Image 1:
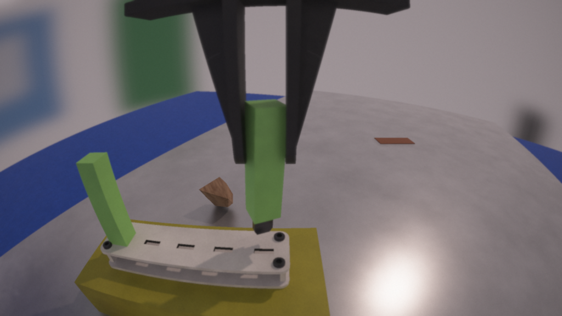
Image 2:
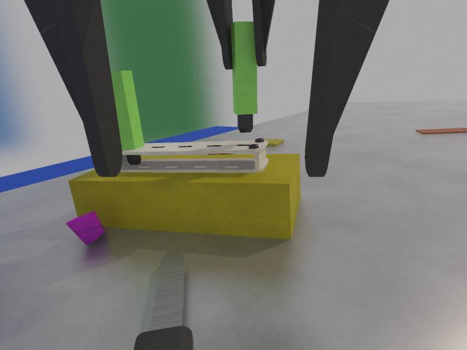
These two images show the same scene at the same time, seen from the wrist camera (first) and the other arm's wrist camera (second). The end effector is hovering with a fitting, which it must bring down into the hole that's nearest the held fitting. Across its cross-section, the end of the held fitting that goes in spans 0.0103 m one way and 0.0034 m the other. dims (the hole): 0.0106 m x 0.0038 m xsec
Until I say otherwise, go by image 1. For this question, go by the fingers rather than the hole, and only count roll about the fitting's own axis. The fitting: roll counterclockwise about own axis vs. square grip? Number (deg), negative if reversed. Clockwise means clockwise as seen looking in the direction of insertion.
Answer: 26
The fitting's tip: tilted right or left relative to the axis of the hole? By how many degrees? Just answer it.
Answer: 3° left
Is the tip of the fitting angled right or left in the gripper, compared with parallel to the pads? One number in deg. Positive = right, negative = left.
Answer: -3
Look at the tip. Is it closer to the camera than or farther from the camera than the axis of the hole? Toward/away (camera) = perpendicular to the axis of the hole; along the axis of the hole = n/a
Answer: Farther
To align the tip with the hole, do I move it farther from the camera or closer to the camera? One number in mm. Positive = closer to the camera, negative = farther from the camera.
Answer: 7.4
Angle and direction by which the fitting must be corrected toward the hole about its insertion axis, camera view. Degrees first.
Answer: 26° clockwise
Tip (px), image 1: (262, 231)
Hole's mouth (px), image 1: (263, 251)
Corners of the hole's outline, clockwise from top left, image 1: (254, 248), (273, 248), (273, 253), (253, 253)
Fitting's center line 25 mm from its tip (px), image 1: (263, 194)
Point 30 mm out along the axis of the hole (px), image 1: (261, 207)
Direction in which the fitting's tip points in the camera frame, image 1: [-0.06, 0.89, 0.45]
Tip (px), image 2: (245, 132)
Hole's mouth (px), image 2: (244, 145)
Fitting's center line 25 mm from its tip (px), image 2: (244, 95)
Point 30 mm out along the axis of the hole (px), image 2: (241, 100)
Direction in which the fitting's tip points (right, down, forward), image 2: [0.03, 0.95, 0.32]
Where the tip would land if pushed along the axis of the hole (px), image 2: (246, 142)
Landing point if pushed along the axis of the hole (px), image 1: (263, 241)
